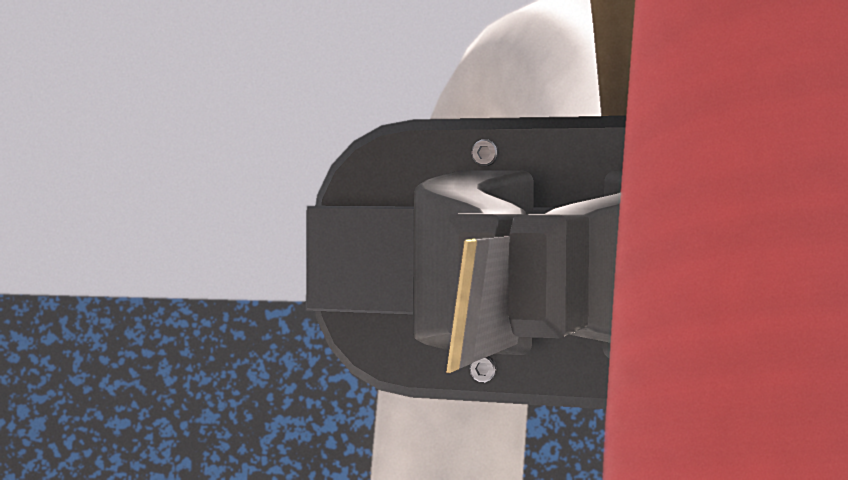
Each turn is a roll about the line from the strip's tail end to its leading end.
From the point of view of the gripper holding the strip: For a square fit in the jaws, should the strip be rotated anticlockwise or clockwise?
Clockwise
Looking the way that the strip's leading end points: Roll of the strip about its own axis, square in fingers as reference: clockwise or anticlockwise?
Anticlockwise
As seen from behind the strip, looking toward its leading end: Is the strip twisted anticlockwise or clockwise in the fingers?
Anticlockwise
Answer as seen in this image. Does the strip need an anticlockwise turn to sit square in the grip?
Yes
